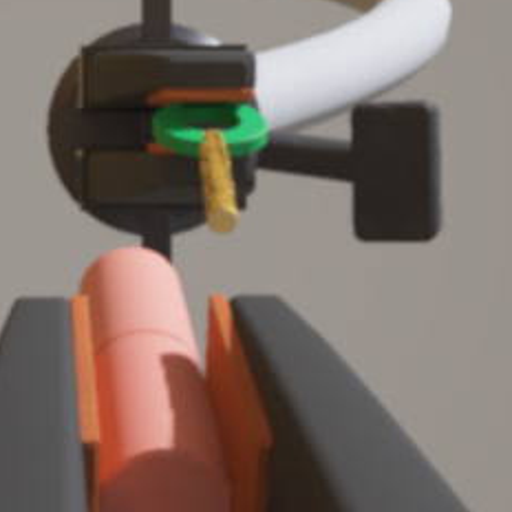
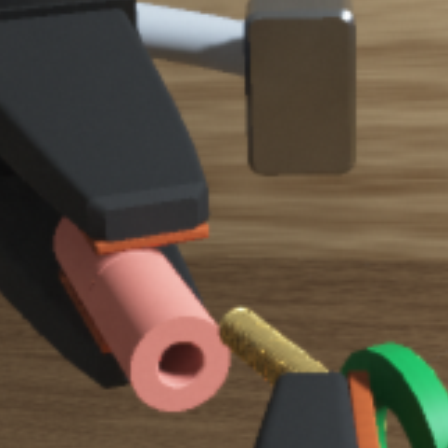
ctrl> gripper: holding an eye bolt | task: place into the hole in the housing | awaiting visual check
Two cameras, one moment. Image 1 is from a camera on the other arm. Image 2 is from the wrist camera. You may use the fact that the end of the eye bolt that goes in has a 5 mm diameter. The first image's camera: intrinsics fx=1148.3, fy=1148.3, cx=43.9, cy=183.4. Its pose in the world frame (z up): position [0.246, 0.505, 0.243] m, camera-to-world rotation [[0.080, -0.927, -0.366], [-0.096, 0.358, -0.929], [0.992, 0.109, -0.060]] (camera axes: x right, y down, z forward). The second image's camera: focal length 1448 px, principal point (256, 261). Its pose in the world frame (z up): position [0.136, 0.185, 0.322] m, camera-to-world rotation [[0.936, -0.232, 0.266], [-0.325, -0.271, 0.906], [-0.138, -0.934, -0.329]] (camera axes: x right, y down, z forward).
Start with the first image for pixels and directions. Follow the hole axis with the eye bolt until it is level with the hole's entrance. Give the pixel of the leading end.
(249, 293)
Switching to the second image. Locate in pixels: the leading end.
(237, 327)
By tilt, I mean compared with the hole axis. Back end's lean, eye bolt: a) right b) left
a
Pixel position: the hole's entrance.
(180, 364)
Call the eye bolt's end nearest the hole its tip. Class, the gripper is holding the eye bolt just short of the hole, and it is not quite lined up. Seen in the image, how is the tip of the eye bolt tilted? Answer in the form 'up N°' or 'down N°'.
down 5°
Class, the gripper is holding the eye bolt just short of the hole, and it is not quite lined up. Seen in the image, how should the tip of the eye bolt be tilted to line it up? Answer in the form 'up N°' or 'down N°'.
up 5°
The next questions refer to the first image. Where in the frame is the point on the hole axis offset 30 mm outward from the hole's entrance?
(115, 209)
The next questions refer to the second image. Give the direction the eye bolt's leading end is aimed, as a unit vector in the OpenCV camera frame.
[-0.40, -0.27, 0.87]
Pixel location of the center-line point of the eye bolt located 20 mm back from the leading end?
(313, 389)
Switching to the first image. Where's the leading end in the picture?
(222, 221)
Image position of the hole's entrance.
(129, 293)
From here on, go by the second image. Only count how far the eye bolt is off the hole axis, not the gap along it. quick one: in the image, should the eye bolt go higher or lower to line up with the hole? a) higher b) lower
b
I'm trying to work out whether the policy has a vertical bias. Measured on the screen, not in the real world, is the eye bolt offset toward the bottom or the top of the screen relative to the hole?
Top
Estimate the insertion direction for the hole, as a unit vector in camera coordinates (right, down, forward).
[-0.34, -0.37, 0.87]
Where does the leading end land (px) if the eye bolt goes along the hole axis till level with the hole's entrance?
(174, 249)
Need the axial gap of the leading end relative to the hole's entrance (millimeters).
25.0
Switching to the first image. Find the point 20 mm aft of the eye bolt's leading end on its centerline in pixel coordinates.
(215, 168)
